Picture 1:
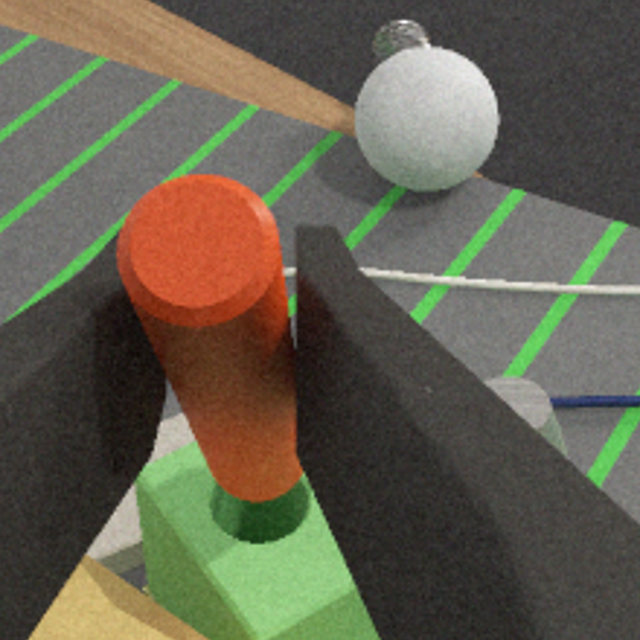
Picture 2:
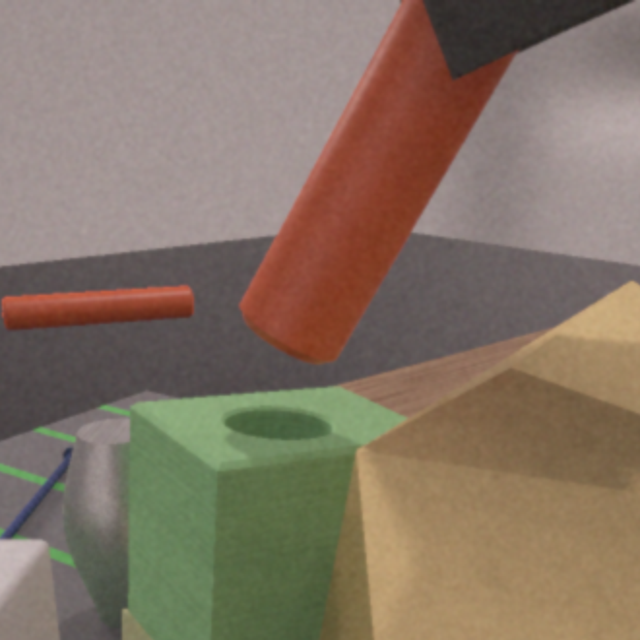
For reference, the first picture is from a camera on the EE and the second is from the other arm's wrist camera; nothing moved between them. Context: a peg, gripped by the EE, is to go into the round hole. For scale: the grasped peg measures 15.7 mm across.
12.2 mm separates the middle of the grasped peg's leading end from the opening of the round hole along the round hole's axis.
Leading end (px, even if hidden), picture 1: (258, 452)
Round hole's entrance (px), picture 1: (259, 499)
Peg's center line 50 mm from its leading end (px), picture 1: (231, 360)
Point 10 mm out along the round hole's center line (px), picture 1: (257, 461)
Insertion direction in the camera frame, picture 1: [0.01, 0.73, 0.69]
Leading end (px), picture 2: (284, 339)
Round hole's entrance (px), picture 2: (278, 421)
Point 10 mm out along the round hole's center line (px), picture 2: (283, 354)
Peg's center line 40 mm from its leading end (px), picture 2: (433, 75)
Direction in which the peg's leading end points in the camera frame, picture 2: [-0.50, 0.81, 0.32]
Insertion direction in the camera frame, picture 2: [-0.09, 0.94, 0.33]
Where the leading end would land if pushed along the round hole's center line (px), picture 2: (278, 421)
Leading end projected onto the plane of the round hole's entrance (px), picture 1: (259, 499)
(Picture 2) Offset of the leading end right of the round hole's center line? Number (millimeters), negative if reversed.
0.0
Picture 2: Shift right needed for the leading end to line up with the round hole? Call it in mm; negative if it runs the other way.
0.0
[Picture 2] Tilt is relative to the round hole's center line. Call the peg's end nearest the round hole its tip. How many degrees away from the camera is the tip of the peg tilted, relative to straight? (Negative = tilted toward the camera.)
4°
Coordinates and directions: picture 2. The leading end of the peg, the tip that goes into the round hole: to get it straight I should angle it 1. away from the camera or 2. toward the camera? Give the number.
2
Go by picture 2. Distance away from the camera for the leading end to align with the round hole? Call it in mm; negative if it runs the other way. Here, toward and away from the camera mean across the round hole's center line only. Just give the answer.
-0.1
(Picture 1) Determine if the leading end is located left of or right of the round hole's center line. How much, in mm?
Right, 0.1 mm
